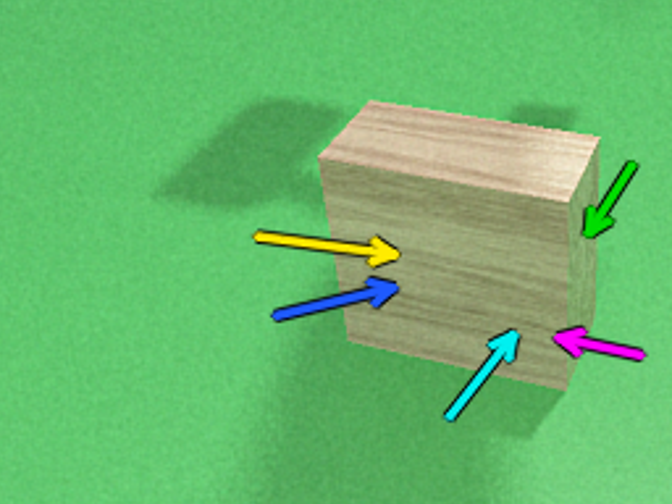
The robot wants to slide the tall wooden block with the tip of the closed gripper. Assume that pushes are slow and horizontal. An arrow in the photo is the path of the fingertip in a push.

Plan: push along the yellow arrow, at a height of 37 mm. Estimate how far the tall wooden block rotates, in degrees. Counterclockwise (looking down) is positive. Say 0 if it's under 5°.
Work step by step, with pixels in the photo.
The push goes from [258, 236] to [394, 254].
In the photo, it goes mostly right.
The center of mass is at [467, 244]. Projected to the push's height, it's at [467, 234].
The push's line passes below the center of mass.
Pushing right, below the center of mass, turns it counterclockwise.
Answer: 8
